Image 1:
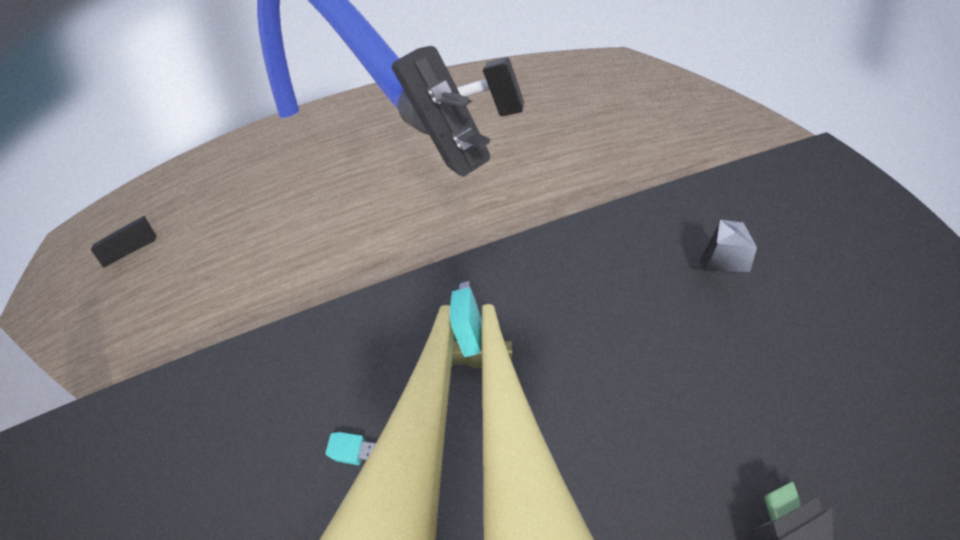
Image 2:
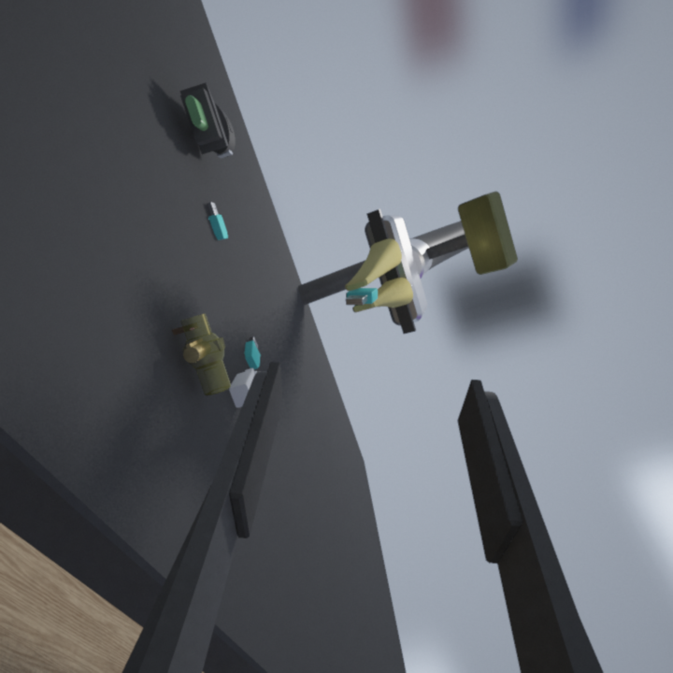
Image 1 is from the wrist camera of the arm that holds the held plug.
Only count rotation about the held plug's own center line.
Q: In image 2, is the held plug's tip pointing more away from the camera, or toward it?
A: toward

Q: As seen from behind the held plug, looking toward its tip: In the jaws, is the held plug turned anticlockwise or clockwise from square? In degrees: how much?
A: anticlockwise, 15.4°

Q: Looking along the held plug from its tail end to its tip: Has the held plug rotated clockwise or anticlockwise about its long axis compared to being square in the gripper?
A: anticlockwise

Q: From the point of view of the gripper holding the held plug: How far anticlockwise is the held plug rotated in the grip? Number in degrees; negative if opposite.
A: 15.4

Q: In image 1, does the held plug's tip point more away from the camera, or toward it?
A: away
